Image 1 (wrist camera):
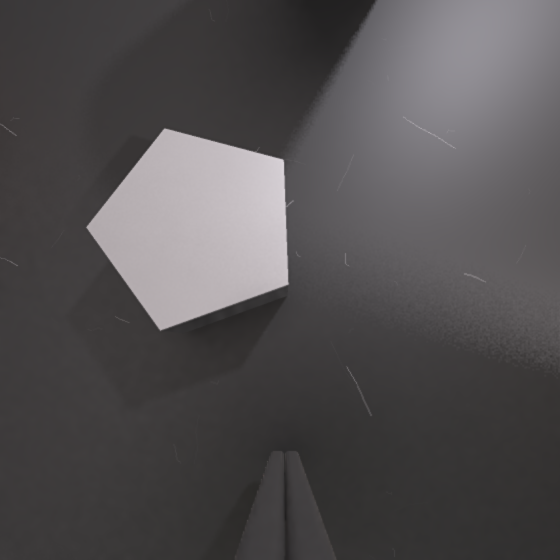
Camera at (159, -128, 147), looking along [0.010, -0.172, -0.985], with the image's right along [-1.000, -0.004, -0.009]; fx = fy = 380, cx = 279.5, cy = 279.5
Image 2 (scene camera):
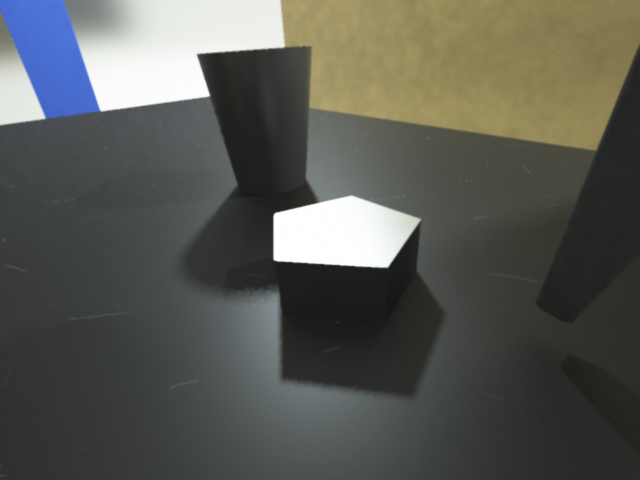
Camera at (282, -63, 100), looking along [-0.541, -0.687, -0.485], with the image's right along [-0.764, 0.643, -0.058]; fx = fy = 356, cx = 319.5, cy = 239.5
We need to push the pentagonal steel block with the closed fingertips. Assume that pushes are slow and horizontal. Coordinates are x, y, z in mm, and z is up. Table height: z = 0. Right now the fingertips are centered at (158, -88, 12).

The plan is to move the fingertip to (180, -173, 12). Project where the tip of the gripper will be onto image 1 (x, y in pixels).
(226, 221)

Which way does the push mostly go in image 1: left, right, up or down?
up

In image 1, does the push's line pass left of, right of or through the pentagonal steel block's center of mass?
Right of it

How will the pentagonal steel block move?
It slides, and turns counterclockwise by about 20° (seen from above).

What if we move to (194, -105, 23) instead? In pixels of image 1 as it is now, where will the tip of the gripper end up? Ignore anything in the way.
(171, 419)
